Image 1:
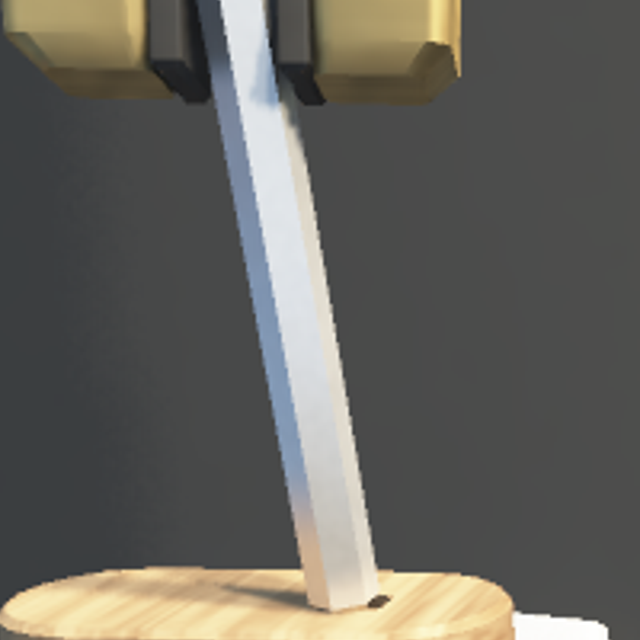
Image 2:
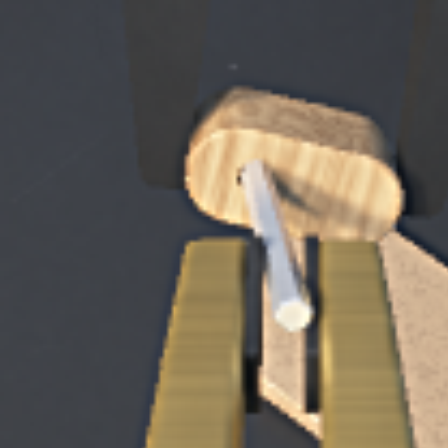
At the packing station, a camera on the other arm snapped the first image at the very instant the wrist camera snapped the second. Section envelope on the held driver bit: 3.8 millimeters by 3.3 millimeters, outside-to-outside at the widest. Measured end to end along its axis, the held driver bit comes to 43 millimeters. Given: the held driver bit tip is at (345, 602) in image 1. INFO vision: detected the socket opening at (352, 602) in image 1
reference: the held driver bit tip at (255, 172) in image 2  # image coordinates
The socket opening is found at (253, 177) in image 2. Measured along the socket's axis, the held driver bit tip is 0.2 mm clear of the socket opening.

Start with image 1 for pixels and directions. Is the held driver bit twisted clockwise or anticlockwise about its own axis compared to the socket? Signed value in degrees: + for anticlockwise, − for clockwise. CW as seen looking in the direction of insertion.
-2

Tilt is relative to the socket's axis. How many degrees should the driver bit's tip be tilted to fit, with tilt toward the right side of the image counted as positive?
-5°

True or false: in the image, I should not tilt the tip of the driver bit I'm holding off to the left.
False

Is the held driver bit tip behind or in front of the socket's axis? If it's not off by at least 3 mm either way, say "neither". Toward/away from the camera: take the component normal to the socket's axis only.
neither

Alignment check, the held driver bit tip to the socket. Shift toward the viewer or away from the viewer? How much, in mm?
1 mm away

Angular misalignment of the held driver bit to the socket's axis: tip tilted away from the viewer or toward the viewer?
away
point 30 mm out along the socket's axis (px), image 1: (301, 26)
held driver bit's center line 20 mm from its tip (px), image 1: (278, 230)
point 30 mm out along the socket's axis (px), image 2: (256, 287)
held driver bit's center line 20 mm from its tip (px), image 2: (270, 229)
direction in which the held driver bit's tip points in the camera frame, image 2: [-0.11, -0.23, 0.97]
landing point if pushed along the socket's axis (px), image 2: (255, 171)
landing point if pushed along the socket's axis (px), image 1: (345, 606)
